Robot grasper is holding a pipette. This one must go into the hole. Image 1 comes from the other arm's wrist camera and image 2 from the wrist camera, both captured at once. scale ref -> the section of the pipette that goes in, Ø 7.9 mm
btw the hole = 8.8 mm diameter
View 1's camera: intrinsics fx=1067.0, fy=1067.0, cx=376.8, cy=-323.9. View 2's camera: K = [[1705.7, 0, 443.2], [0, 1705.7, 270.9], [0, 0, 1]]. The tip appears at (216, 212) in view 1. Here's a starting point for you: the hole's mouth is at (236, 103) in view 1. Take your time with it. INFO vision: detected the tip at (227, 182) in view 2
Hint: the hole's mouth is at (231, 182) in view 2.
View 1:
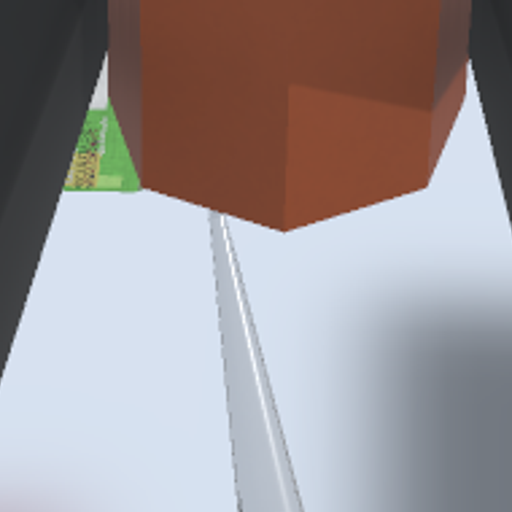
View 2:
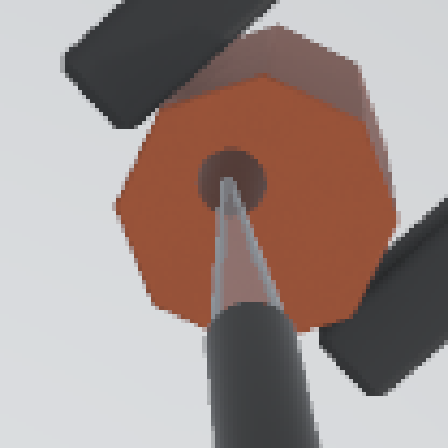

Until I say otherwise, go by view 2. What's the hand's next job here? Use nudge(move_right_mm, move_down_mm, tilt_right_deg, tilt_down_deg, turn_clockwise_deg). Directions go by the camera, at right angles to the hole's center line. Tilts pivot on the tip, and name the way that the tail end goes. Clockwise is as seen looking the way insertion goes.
nudge(-0.2, 2.5, -6, -7, 0)
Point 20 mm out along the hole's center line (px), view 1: (233, 265)
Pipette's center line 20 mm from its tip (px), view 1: (244, 366)
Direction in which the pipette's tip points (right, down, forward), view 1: [-0.11, -0.96, -0.27]
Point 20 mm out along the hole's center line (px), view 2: (222, 218)
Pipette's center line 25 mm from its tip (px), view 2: (238, 258)
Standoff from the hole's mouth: 12 mm
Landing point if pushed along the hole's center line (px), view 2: (232, 163)
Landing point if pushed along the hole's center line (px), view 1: (217, 114)
